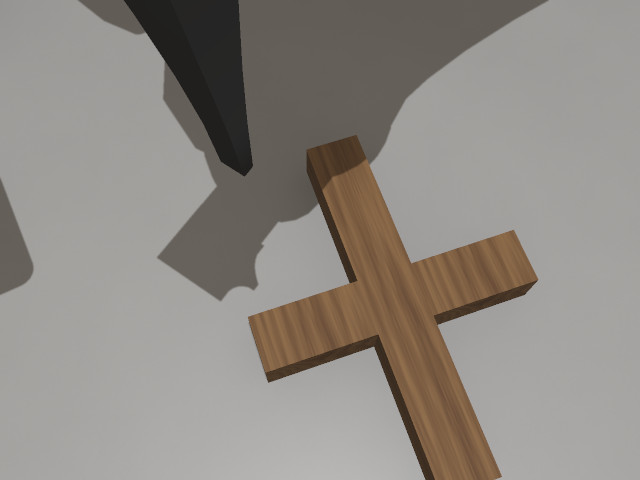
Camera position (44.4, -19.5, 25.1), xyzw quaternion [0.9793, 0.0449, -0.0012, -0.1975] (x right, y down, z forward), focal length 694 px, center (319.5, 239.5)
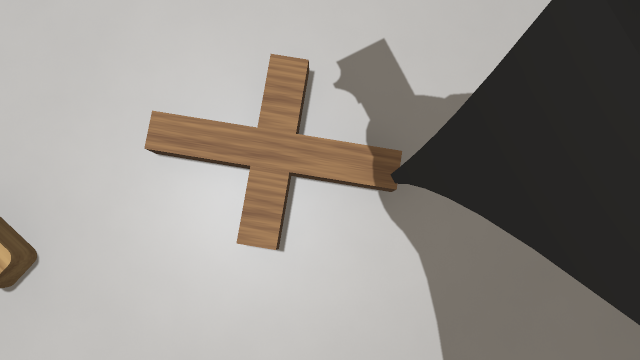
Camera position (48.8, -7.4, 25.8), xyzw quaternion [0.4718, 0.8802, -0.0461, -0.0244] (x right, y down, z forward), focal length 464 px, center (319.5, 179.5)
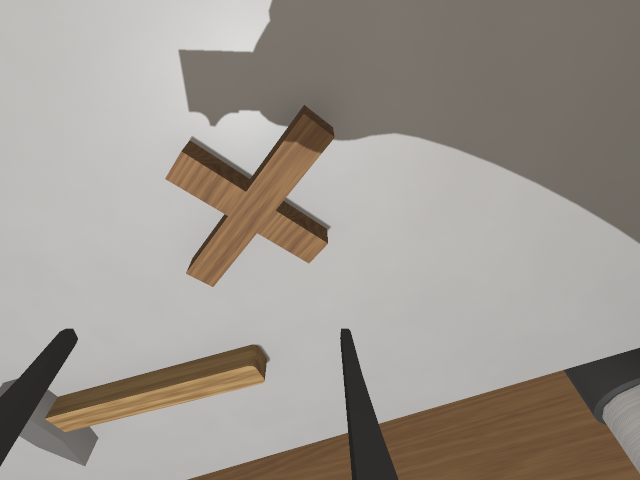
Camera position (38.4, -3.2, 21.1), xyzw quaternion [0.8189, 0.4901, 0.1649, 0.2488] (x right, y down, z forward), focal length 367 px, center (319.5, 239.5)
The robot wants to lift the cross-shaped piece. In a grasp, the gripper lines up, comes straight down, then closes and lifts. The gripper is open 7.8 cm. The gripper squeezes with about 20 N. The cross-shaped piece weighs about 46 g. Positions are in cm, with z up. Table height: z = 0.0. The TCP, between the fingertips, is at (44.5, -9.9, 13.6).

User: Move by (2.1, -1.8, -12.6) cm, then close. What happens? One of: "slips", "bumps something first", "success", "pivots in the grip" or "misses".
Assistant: success
